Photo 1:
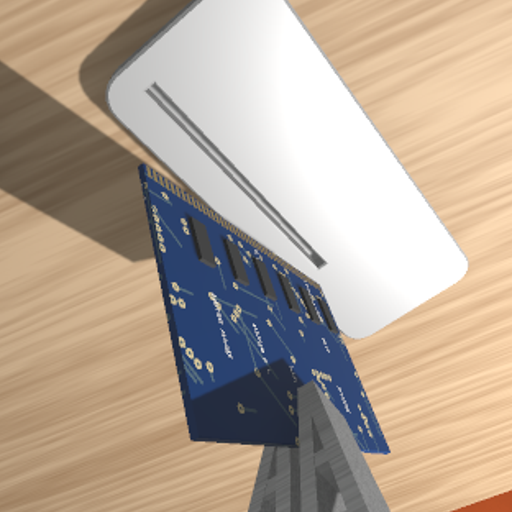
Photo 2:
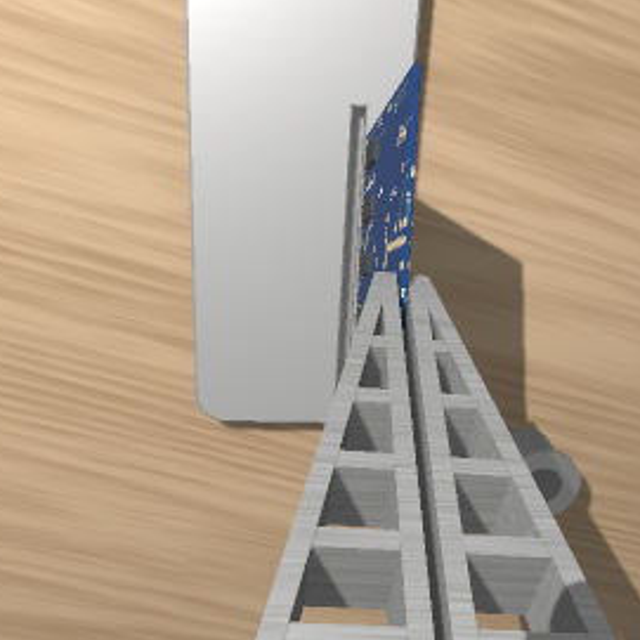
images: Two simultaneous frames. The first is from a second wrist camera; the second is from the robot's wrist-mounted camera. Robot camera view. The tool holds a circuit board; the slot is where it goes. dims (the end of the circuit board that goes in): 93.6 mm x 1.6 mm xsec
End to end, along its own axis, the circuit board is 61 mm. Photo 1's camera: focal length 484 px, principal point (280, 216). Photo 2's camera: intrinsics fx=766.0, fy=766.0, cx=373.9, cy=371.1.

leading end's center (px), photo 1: (251, 239)
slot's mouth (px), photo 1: (247, 189)
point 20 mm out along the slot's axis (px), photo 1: (251, 218)
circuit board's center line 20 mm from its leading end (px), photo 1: (270, 296)
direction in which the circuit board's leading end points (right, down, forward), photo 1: [-0.31, -0.75, 0.58]
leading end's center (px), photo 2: (359, 308)
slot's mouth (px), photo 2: (350, 266)
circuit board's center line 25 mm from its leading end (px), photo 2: (374, 305)
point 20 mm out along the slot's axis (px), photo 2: (354, 286)
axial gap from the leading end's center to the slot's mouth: 33.9 mm
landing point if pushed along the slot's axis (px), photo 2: (350, 271)
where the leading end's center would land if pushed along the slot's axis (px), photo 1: (243, 186)
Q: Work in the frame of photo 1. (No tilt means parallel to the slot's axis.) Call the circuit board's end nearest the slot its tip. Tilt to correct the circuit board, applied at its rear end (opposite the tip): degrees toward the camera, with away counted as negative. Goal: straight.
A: 20°
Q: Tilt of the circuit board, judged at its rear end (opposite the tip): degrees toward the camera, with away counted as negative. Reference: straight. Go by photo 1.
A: -20°
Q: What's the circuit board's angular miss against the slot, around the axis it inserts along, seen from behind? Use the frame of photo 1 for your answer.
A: 2 degrees clockwise
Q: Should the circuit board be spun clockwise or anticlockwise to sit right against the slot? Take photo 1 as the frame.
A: anticlockwise
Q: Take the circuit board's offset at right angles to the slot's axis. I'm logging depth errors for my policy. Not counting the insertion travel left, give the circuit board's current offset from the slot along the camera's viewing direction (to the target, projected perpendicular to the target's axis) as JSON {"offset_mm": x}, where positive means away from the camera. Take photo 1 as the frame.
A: {"offset_mm": -1.3}
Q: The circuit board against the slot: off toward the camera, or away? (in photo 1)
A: toward the camera
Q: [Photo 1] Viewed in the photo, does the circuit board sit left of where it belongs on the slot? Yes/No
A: Yes
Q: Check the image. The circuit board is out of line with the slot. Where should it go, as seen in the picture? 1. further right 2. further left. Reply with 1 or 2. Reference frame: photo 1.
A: 1
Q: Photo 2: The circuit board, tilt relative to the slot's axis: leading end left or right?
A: left
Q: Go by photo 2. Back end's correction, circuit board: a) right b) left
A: b
